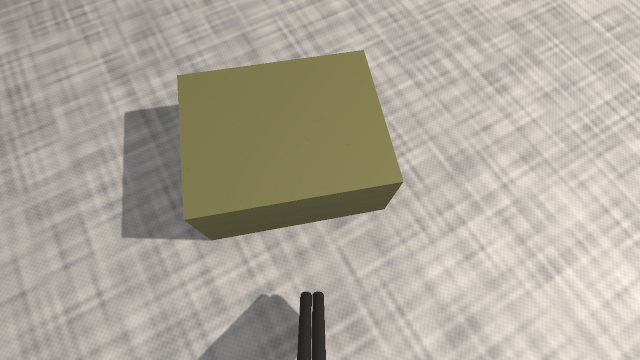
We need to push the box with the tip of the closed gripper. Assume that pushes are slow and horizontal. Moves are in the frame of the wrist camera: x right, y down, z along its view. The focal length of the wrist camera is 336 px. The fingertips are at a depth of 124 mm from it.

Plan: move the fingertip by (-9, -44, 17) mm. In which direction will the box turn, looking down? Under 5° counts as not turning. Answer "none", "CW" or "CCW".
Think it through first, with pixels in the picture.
The push goes from (311, 313) to (292, 191).
In the picture, it goes mostly up.
The center of mass is at (286, 146). Projected to the push's height, it's at (288, 154).
The push's line passes through the center of mass.
Pushing up, through the center of mass, slides it with almost no turn.
Answer: none
